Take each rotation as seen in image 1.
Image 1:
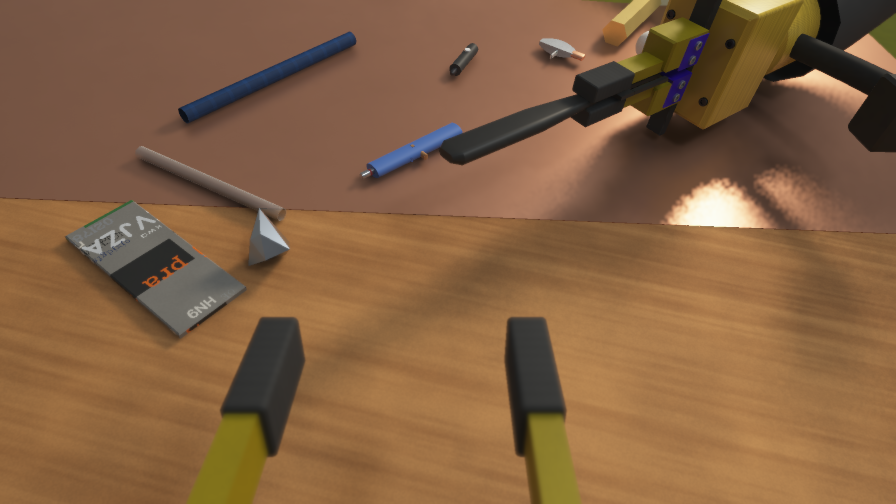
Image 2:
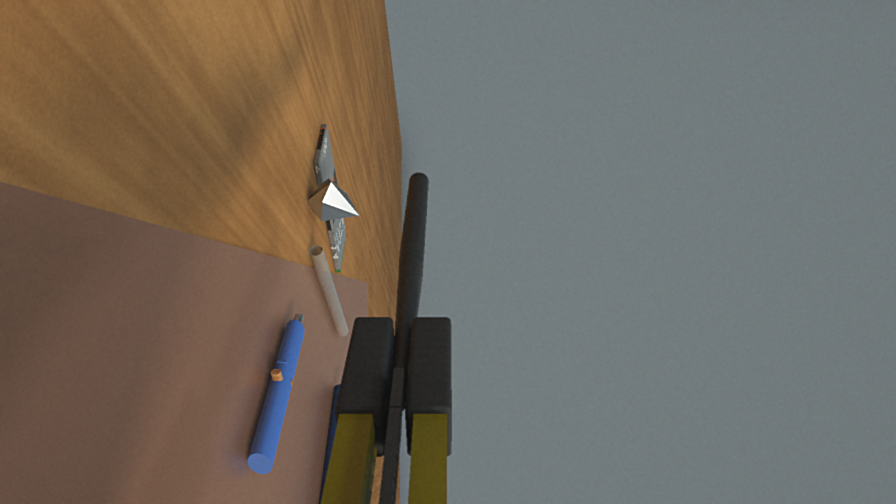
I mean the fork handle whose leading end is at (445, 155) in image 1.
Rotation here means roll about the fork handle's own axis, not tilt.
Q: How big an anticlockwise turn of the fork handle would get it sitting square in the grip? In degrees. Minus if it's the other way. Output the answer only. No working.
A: -4
